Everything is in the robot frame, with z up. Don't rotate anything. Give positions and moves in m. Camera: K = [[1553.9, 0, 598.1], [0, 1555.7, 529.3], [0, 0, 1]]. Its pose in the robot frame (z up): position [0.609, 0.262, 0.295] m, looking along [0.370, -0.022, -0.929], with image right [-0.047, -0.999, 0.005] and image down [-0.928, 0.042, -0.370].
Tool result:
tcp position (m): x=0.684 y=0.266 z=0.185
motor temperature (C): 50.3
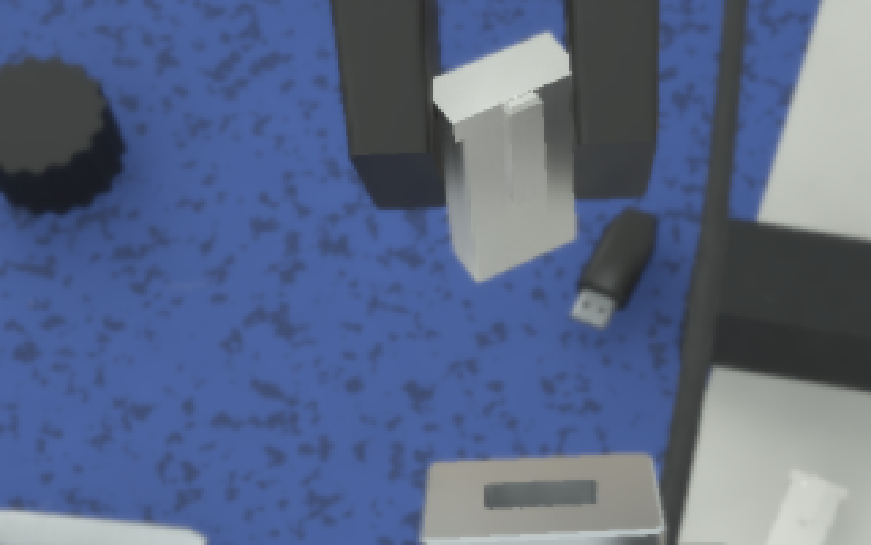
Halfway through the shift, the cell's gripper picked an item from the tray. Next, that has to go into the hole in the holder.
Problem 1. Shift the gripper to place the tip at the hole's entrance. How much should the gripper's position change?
x=-0.018 y=-0.001 z=-0.017

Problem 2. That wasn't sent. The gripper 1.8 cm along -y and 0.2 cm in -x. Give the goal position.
x=0.682 y=0.248 z=0.185
